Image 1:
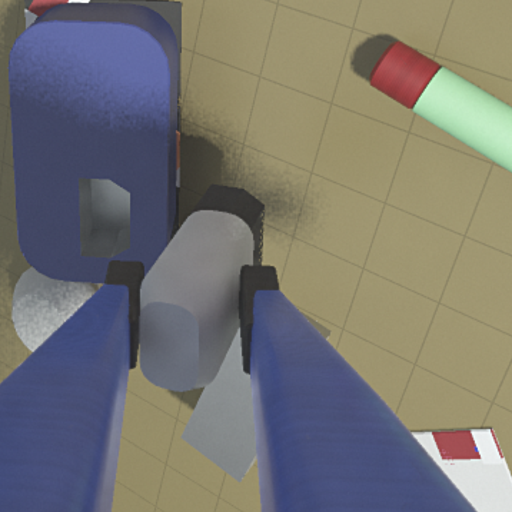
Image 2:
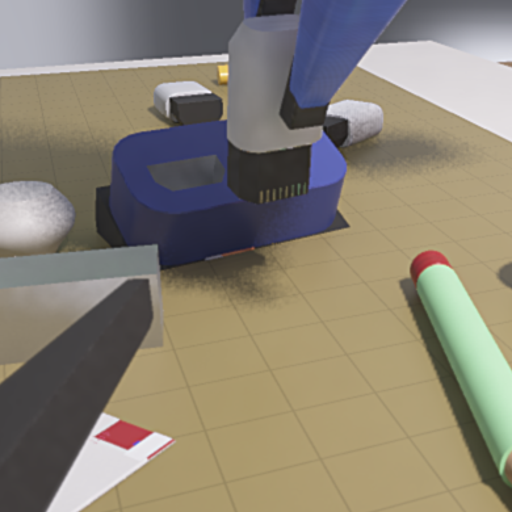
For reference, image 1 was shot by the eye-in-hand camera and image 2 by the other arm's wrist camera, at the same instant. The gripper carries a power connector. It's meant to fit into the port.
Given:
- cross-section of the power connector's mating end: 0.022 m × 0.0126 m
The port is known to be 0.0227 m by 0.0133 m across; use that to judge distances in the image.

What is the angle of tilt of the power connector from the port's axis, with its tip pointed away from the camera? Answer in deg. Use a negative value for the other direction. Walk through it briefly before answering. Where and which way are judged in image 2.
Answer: If it were straight, the power connector would be seen about 50° from end-on
It's seen about 62° from end-on
Its rear end leans 62 - 50 = 12° further from the camera, so its tip points nearer to the camera
Answer: -12

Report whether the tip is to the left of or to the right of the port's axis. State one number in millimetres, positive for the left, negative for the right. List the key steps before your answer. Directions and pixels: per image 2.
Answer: Tip at (272, 189), port at (189, 173)
Gap along the axis ≈ 19.9 mm
Pushed straight in, it lands at (262, 240)
Its miss has a component of 82.7 px to the right
Scale that way ≈ 3.38 px/mm
Offset = 82.7 / 3.38 = 24.5 mm
Answer: -24.5

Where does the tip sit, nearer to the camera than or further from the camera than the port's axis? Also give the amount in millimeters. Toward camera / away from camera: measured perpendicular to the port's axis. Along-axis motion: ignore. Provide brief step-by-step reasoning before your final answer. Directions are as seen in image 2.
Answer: Image 2: tip at (272, 189), port at (189, 173)
Image 1: tip at (236, 230), port at (104, 219)
Let g be the gap along the axis, d the offset away from image 2's camera, and s the offset to the right in image 2
s ≈ 24.5 mm
In image 2 it looks -2.0 mm out along the axis: 0.77 g + 0.63 d - 0.03 s = -2.0
In image 1 it looks 29.4 mm across the axis (right is positive): -0.99 d + 0.15 s = 29.4
Solving: g = 19.6 mm, d = -26.0 mm
Answer: Nearer, 26.0 mm
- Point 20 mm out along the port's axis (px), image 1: (90, 255)
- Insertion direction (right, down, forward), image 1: [0.14, -0.34, 0.93]
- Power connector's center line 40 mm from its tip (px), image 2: (278, 54)
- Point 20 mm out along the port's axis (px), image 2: (195, 121)
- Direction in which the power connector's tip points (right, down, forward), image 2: [-0.11, 0.88, 0.46]
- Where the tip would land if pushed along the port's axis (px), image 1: (239, 194)
